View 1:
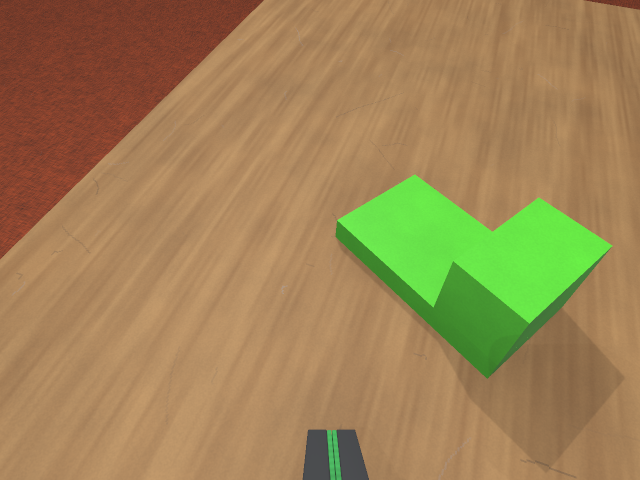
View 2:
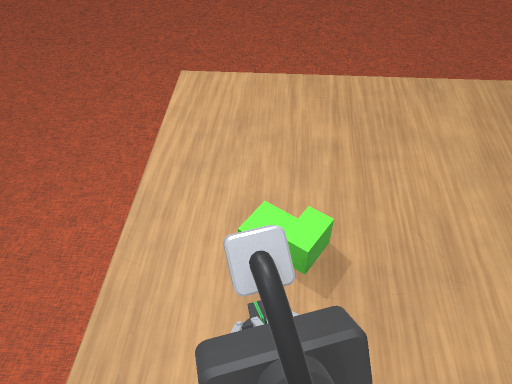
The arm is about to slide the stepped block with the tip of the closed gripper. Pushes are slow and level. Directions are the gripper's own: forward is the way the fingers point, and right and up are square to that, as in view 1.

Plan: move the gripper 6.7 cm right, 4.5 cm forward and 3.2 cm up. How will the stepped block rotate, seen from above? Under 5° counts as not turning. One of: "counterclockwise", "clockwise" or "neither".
counterclockwise
